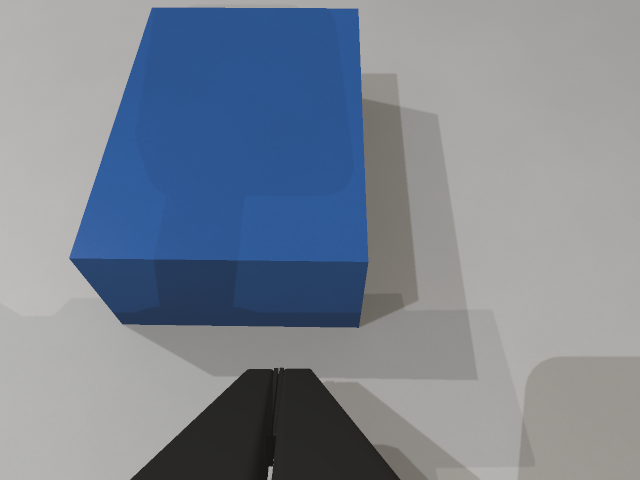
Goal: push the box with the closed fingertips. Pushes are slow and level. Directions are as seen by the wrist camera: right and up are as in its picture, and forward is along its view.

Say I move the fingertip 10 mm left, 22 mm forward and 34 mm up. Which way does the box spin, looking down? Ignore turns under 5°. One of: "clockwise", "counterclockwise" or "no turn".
no turn
